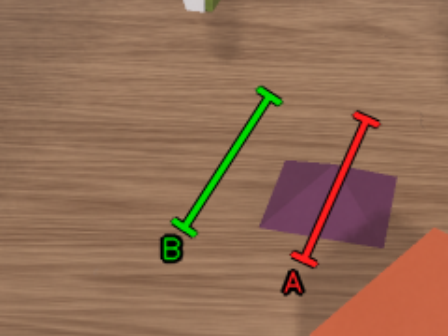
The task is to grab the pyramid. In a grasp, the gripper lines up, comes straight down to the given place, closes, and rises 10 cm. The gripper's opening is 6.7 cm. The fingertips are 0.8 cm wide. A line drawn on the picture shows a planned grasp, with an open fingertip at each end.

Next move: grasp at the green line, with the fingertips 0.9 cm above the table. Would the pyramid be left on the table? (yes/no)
yes
